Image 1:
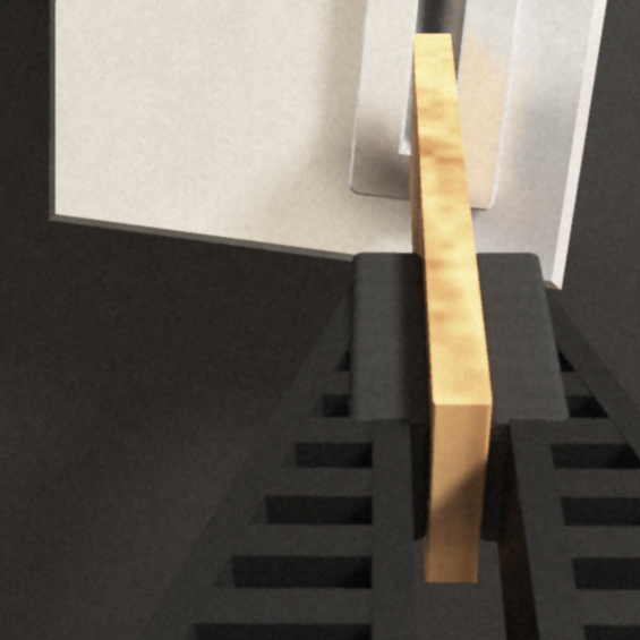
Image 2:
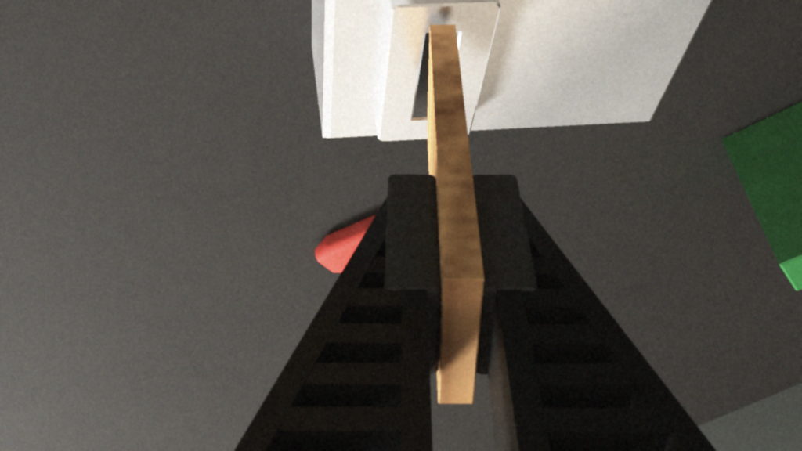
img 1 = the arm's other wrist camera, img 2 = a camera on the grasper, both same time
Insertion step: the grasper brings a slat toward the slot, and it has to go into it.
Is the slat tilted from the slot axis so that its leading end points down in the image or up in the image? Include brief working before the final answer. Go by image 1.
Leading end at (429, 111)
50 mm back along its center line: (445, 348)
If it were straight, that would be at (371, 196)
The difference has a component of 157.3 px down in the image
At about 9.89 px/mm, that's 157.3 / 9.89 = 15.9 mm
Its back end leans asin(15.9 / 50) = 19° that way, so its leading end points up in the image
So: up
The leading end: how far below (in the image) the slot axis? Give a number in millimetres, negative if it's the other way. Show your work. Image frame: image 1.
Leading end at (429, 111), slot at (434, 66)
Gap along the axis ≈ 5.0 mm
Pushed straight in, it lands at (432, 105)
Its miss has a component of 39.4 px down in the image
Scale that way ≈ 7.42 px/mm
Offset = 39.4 / 7.42 = 5.3 mm
So: +5.3
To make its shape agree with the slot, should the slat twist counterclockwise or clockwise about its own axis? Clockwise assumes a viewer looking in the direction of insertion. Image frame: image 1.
clockwise
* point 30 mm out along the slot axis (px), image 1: (407, 99)
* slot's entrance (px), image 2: (434, 78)
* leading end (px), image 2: (440, 78)
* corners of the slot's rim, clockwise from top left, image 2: (426, 34), (459, 33), (442, 117), (413, 119)
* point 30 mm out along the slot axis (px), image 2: (462, 199)
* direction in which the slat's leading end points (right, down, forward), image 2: [0.00, -0.61, 0.79]
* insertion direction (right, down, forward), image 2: [-0.14, -0.82, 0.55]
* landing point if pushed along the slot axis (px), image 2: (436, 59)
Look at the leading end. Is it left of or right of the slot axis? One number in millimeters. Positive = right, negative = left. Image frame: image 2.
+1.2
